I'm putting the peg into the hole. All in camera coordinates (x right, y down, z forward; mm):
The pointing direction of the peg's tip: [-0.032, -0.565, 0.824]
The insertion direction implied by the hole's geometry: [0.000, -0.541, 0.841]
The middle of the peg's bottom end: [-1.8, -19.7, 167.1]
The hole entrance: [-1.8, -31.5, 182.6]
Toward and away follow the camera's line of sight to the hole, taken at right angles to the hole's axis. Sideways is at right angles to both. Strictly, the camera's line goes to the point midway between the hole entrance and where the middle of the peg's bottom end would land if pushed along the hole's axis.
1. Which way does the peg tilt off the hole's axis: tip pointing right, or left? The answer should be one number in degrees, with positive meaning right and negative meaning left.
-2
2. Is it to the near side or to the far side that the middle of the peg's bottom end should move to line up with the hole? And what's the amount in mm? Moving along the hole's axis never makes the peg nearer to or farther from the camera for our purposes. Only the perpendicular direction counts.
1.6 mm to the near side
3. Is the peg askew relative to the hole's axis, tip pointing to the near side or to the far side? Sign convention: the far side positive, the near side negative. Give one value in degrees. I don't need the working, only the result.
-2
